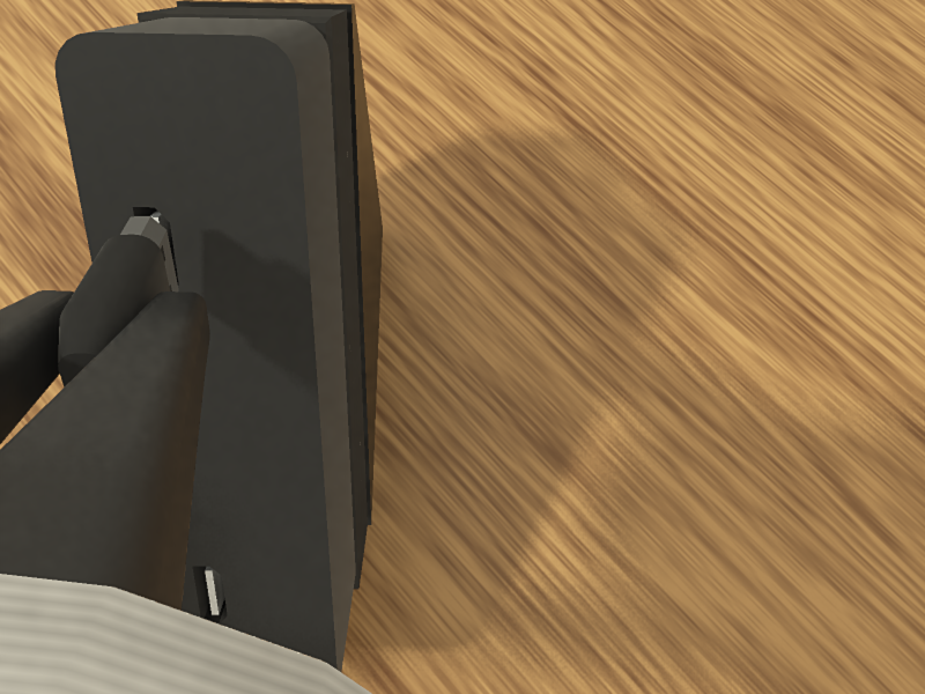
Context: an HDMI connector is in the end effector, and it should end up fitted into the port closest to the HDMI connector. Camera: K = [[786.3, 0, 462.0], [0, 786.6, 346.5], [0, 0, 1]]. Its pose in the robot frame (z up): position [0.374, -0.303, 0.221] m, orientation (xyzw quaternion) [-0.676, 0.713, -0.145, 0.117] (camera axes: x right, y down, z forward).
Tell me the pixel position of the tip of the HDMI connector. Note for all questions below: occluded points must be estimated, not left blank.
[157, 260]

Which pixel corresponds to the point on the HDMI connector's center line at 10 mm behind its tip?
[140, 294]

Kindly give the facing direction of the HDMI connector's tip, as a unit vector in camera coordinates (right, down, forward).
[-0.10, -0.56, 0.82]

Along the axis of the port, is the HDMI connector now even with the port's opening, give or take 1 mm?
no

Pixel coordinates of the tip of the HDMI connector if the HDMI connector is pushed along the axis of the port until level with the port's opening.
[173, 243]

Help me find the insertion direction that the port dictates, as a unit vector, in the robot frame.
[0.73, -0.04, -0.68]

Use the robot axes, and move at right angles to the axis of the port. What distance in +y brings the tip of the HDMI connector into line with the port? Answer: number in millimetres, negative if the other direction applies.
2.7

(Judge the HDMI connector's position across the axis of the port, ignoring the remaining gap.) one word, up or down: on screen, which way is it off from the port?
up

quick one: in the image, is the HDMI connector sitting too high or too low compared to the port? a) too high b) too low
a

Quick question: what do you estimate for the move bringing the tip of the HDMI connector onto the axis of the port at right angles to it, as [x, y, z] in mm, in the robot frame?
[-1.0, 2.7, -1.2]

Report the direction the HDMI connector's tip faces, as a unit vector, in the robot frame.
[0.82, 0.03, -0.57]

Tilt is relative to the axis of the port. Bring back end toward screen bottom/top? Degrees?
Toward screen top, 8.2°

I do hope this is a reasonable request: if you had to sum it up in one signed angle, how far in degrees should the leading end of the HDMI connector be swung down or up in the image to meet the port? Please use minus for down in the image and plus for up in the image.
-8.2°

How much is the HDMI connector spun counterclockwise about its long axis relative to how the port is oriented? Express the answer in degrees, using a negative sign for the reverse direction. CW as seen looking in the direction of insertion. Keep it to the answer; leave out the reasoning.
0.0
